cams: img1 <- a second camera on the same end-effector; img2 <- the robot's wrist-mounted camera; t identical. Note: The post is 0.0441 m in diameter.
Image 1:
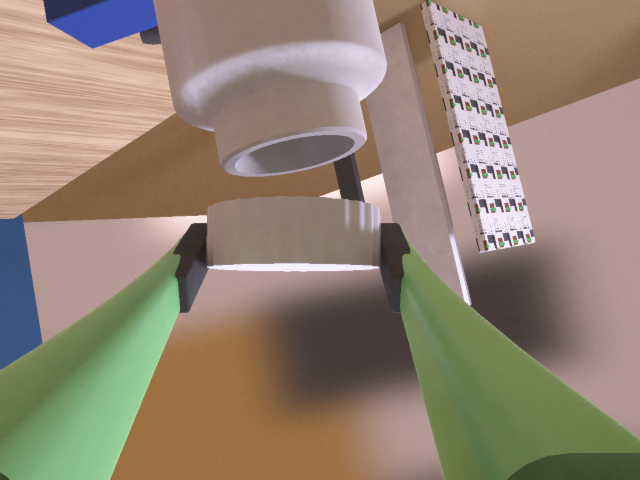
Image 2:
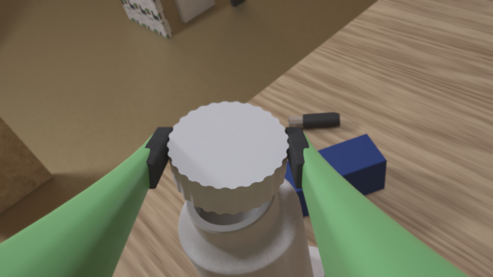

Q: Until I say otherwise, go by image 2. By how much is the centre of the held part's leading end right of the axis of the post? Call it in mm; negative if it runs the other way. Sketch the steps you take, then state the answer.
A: Leading end at [229, 166], post at [229, 192]
Gap along the axis ≈ 15.7 mm
Pushed straight on, it lands at [236, 187]
Its miss has a component of 8.6 px right
Scale that way ≈ 2.1 px/mm
Offset = 8.6 / 2.1 = 4.1 mm
So: +4.1
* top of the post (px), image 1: [295, 155]
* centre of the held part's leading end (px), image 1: [294, 210]
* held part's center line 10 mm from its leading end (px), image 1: [294, 244]
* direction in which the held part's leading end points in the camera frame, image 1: [0.00, -1.00, 0.09]
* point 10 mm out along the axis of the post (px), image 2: [224, 179]
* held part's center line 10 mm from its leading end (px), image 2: [228, 151]
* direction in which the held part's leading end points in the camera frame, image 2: [0.00, 0.70, 0.71]
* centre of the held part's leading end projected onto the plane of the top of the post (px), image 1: [283, 160]
